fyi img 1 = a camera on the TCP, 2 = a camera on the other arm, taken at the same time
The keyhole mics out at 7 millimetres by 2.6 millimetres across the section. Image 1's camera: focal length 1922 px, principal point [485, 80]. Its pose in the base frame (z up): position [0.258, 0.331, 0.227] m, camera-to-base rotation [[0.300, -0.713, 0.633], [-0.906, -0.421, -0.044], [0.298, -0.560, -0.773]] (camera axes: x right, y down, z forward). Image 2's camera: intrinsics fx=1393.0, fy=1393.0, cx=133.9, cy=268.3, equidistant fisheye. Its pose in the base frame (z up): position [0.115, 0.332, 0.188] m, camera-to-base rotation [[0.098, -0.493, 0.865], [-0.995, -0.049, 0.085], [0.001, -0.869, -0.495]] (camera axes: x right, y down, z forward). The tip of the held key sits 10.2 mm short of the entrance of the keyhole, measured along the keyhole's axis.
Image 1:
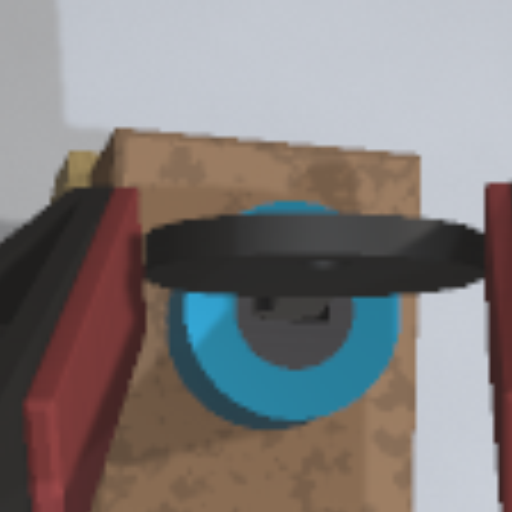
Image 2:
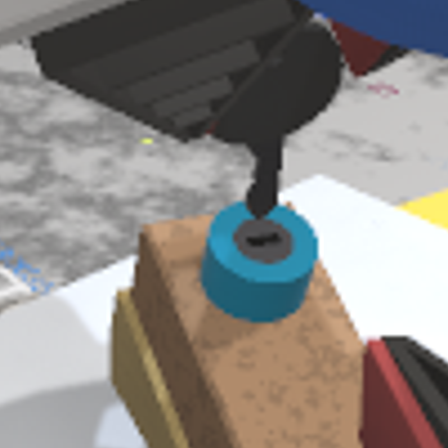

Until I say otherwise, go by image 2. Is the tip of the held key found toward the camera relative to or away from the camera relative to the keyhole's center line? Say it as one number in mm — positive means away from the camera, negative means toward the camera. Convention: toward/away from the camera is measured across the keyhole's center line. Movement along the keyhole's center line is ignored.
-3.3
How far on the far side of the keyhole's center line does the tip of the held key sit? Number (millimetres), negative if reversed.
-3.3
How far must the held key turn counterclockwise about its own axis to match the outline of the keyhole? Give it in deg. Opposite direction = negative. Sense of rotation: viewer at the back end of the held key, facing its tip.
-2
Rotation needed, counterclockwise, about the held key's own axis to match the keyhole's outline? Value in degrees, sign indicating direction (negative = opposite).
-2
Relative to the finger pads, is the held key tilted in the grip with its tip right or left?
left
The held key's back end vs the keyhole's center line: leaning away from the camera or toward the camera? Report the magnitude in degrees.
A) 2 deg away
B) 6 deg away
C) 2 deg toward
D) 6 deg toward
D
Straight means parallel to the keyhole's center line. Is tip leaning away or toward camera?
away
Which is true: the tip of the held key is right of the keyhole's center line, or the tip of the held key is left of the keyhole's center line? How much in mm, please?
left, 2.1 mm
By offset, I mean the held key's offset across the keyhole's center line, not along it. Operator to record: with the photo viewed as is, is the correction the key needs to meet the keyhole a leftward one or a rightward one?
Rightward
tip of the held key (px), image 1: [281, 309]
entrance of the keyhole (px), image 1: [294, 308]
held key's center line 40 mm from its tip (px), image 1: [320, 251]
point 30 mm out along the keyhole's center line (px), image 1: [369, 260]
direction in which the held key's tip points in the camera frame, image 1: [-0.18, 0.23, 0.96]
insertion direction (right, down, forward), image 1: [-0.31, 0.25, 0.92]
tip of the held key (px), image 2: [259, 214]
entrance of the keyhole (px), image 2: [263, 240]
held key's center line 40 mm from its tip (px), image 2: [271, 66]
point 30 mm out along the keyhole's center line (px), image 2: [291, 131]
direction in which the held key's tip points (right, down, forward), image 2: [0.02, 0.60, 0.80]
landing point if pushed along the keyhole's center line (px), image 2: [250, 249]
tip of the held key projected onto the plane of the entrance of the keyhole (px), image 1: [260, 323]
